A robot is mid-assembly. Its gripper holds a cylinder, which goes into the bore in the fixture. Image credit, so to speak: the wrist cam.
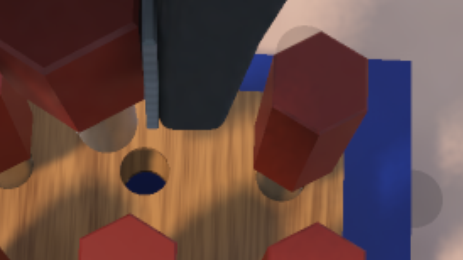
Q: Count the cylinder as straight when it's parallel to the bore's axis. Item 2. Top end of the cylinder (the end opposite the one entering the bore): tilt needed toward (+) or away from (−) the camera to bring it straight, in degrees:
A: -11°
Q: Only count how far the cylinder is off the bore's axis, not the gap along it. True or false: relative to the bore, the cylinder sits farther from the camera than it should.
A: False
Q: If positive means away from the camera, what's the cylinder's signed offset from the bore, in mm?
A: -3.9 mm
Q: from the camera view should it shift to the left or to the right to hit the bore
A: to the right
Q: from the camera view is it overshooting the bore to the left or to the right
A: to the left
